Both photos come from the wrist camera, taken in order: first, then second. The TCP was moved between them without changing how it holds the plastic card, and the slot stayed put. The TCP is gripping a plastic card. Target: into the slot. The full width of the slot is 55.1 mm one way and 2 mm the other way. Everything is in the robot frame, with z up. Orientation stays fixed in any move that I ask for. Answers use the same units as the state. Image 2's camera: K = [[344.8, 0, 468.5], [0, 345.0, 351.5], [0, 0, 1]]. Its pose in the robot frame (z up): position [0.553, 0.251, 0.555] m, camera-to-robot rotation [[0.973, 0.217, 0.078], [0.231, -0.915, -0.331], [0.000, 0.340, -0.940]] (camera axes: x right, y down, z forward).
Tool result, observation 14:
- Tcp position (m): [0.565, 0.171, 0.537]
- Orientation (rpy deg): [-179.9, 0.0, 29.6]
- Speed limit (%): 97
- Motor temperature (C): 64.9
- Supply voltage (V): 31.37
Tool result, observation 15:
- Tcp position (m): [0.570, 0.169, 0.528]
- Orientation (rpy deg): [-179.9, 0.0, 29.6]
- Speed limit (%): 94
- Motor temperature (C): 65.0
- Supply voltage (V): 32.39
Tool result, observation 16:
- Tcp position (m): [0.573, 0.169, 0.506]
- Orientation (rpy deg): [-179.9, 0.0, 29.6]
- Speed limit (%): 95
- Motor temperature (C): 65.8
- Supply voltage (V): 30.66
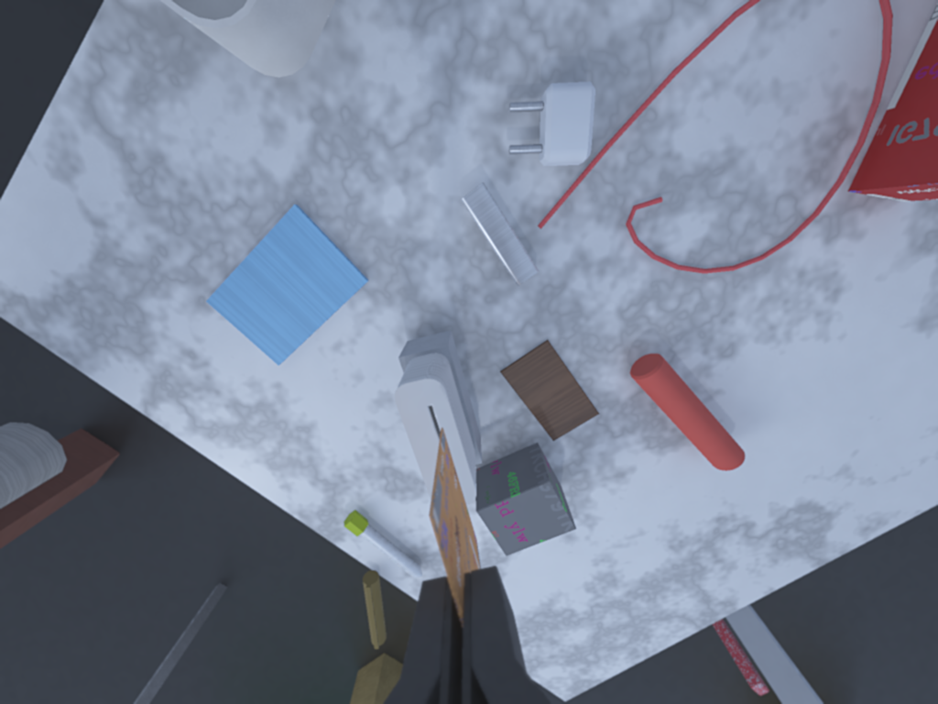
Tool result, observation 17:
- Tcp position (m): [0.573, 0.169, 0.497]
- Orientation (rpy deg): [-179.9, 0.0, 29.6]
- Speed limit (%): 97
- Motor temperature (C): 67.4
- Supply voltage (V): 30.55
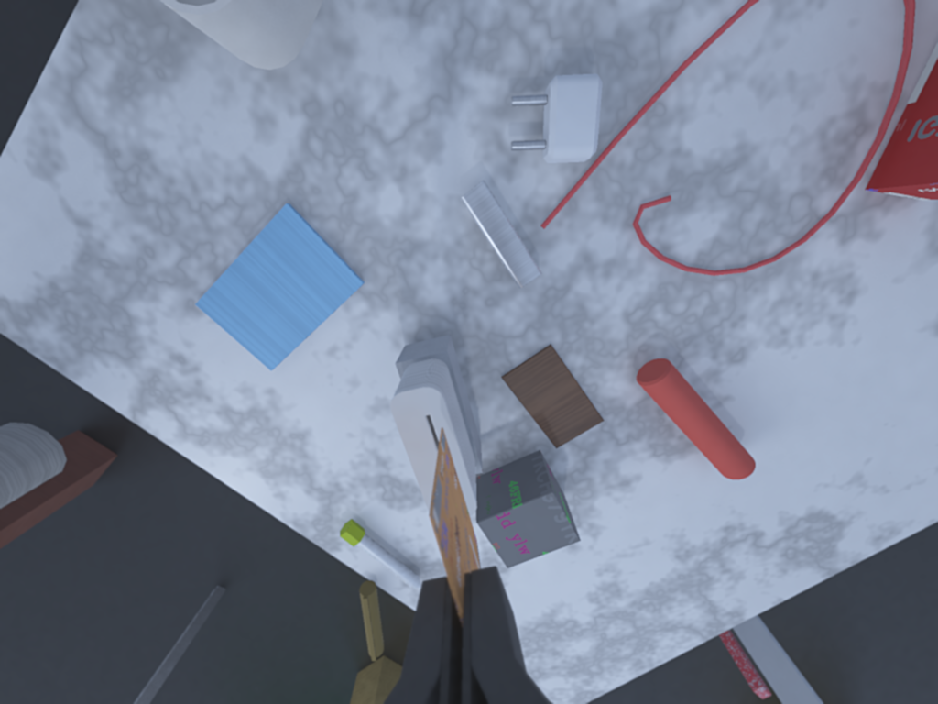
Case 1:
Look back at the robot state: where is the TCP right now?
[0.573, 0.169, 0.497]
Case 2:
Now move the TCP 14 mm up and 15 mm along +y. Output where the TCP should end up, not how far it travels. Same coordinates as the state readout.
[0.573, 0.184, 0.511]
